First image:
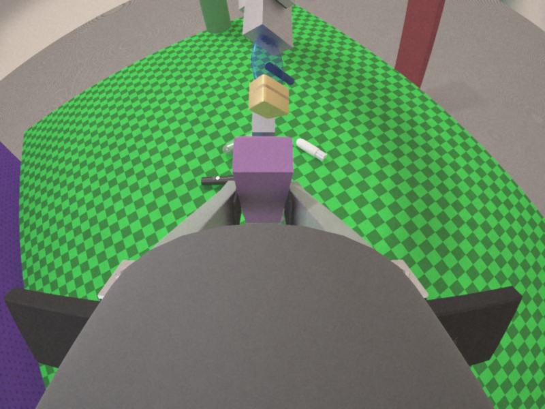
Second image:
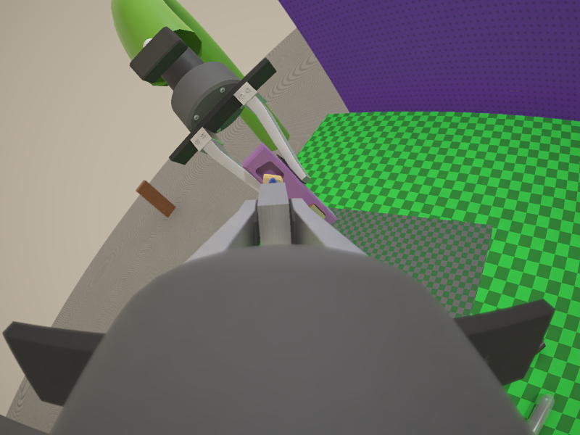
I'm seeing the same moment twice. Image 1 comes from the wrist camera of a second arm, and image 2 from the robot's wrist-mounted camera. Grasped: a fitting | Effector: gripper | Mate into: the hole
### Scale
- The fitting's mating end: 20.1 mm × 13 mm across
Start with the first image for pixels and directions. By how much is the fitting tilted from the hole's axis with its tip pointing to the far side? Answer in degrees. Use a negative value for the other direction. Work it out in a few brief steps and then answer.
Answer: Tip at [267, 111]
50 mm back along its center line: [268, 33]
If it were straight, that would be at [267, 41]
The difference has a component of 8.0 px to the near side
At about 1.23 px/mm, that's 8.0 / 1.23 = 6.5 mm
Its tail end leans asin(6.5 / 50) = 7° that way, so its tip points to the far side
Answer: 7
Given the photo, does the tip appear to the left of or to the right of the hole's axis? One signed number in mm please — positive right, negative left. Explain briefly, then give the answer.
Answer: Tip at [267, 111], hole at [263, 155]
Gap along the axis ≈ 24.5 mm
Pushed straight in, it lands at [267, 156]
Its miss has a component of 4.3 px right
Scale that way ≈ 2.2 px/mm
Offset = 4.3 / 2.2 = 2.0 mm
Answer: 2.0
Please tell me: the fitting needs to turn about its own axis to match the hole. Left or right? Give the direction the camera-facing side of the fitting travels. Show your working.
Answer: Across its tip, its midline runs from [258, 114] to [277, 107]
Matched to the hole, that would run from [254, 111] to [280, 111]
So it's rolled about 41° left
Answer: right
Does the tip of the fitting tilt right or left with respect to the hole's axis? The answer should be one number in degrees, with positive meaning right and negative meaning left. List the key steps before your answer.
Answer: Tip at [267, 111]
50 mm back along its center line: [268, 33]
If it were straight, that would be at [267, 41]
The difference has a component of 0.8 px right
At about 1.77 px/mm, that's 0.8 / 1.77 = 0.5 mm
Its tail end leans asin(0.5 / 50) = 1° that way, so its tip points left
Answer: -1
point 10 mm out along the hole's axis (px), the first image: [263, 136]
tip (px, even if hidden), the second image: [273, 187]
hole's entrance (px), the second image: [270, 174]
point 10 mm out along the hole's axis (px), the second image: [272, 178]
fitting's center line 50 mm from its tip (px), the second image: [274, 208]
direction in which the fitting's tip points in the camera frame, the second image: [-0.06, -0.33, 0.94]
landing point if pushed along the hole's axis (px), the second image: [270, 176]
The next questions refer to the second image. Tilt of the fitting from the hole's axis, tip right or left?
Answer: right
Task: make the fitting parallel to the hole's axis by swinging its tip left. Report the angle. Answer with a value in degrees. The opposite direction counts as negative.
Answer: 4
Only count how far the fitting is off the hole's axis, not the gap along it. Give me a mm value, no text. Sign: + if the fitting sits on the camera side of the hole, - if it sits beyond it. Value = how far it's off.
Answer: -1.8
